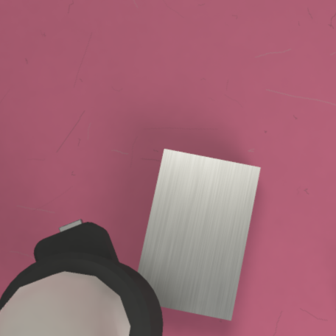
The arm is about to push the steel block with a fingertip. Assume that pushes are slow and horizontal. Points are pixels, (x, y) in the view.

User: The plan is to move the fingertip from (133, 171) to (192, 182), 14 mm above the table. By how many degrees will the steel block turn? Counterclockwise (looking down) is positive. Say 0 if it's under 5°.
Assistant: -23
